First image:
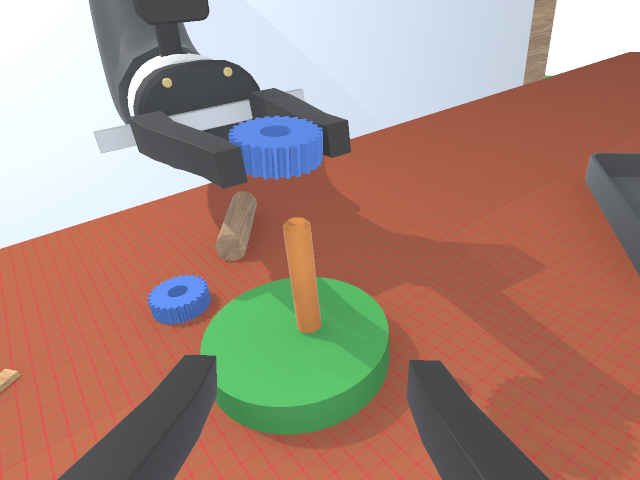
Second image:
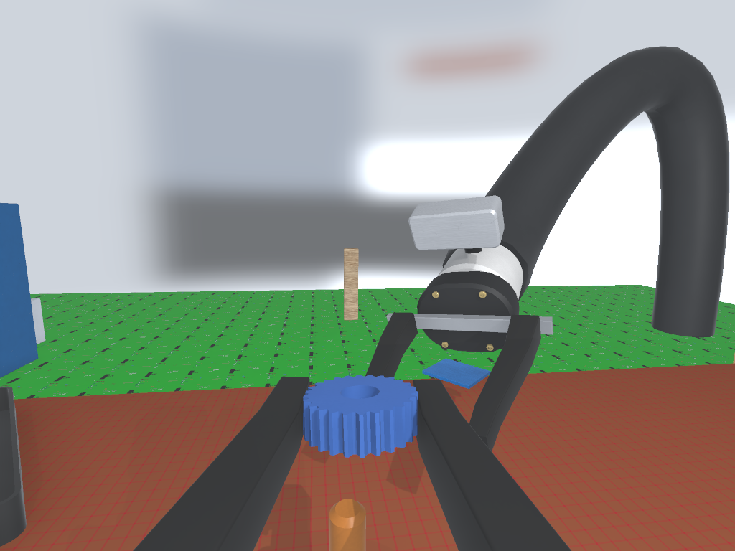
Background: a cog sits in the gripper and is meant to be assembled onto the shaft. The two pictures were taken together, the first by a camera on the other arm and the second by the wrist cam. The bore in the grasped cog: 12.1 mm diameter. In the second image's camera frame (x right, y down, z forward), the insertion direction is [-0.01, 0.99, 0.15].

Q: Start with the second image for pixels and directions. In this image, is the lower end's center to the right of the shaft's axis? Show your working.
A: Lower end at (361, 428), shaft at (347, 508)
Gap along the axis ≈ 28.3 mm
Pushed straight on, it lands at (360, 509)
Its miss has a component of 12.6 px to the right
Scale that way ≈ 3.11 px/mm
Offset = 12.6 / 3.11 = 4.1 mm
So: Yes

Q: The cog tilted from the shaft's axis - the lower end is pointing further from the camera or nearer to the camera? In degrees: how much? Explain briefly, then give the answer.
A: Lower end at (361, 428)
10 mm back along its center line: (360, 396)
If it were straight, that would be at (361, 397)
The difference has a component of 1.9 px further from the camera
At about 1.55 px/mm, that's 1.9 / 1.55 = 1.2 mm
Its top leans asin(1.2 / 10) = 7° that way, so its lower end points nearer to the camera
So: 7 degrees nearer

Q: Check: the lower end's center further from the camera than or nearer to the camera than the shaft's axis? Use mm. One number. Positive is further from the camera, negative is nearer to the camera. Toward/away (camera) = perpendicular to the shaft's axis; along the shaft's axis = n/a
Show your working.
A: The second image: lower end at (361, 428), shaft at (347, 508)
The first image: lower end at (277, 159), shaft at (295, 221)
Let g be the gap along the axis, d the offset away from the second image's camera, and s the offset to the right in the second image
s ≈ 4.1 mm
In the second image it looks 20.9 mm out along the axis: 0.76 g + 0.65 d - 0.01 s = 20.9
In the first image it looks 24.9 mm out along the axis: 0.9 g - 0.41 d - 0.18 s = 24.9
Solving: g = 28.2 mm, d = -0.7 mm
So: -0.7
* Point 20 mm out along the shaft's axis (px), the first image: (290, 177)
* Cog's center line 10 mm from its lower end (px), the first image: (276, 134)
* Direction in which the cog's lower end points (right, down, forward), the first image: [-0.01, 0.83, 0.56]
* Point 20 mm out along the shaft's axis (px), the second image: (347, 451)
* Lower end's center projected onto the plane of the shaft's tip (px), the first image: (286, 223)
